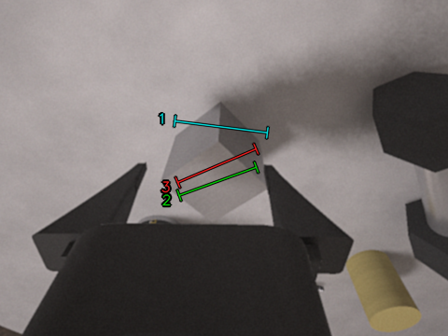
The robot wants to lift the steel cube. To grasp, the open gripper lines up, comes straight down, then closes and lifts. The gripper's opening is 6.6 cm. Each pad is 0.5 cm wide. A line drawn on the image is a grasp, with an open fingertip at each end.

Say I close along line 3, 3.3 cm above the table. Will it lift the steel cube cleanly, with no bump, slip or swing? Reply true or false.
true
